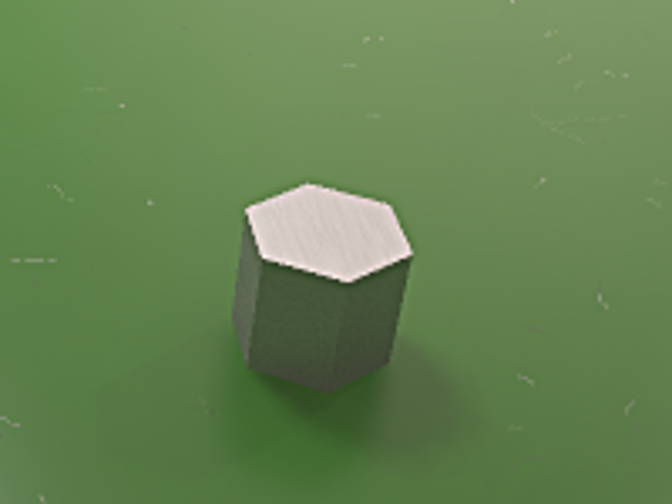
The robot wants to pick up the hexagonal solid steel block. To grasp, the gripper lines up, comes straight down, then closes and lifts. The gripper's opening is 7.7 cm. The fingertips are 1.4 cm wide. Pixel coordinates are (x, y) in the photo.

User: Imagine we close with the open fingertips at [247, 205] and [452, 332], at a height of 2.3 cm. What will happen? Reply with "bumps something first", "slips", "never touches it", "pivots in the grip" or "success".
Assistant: success
